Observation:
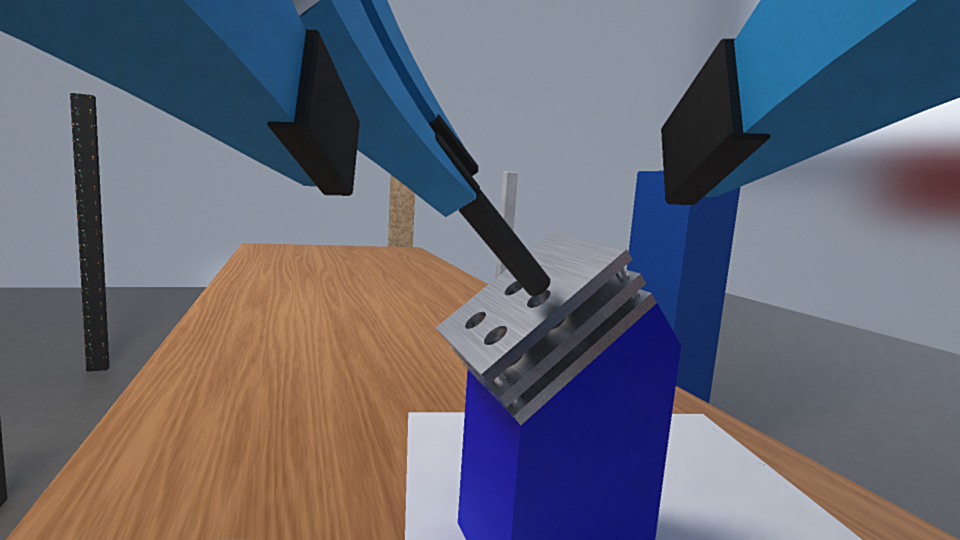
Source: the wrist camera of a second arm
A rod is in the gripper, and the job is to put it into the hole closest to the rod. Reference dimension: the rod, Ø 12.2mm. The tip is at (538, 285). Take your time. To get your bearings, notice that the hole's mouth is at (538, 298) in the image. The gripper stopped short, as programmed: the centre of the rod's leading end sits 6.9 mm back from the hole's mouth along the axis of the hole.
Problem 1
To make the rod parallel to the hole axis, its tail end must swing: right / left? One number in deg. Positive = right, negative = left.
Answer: 5

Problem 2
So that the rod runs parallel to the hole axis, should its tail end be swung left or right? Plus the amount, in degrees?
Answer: Right, 5 deg

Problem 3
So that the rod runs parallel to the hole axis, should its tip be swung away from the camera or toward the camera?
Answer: Toward

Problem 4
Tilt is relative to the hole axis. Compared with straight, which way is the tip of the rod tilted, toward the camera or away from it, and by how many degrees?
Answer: Away from the camera, 11°

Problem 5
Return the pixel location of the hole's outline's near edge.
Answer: (542, 304)

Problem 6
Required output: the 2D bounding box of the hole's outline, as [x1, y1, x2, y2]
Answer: [527, 289, 550, 307]

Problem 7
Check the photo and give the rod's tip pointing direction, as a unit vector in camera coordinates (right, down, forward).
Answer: [0.57, 0.65, 0.51]

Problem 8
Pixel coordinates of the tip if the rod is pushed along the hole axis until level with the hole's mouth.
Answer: (546, 297)

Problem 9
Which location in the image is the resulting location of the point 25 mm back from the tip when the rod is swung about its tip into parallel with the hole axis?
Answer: (510, 242)
